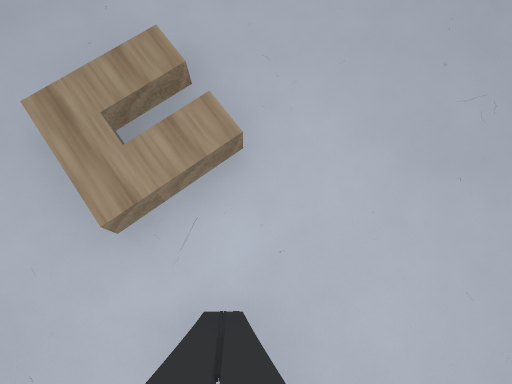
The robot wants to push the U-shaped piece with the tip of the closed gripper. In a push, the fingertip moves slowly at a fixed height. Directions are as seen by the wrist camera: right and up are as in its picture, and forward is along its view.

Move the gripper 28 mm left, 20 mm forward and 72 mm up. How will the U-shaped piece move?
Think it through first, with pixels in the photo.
The push goes from (223, 314) to (169, 149).
In the photo, it goes mostly up.
The center of mass is at (132, 129). Projected to the push's height, it's at (129, 125).
The push's line passes right of the center of mass.
Pushing up, right of the center of mass, turns it counterclockwise.
Answer: It slides, and turns counterclockwise by about 5° (seen from above).

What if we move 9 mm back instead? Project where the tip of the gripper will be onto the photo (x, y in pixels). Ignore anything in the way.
(221, 323)

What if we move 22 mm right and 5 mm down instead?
(274, 325)
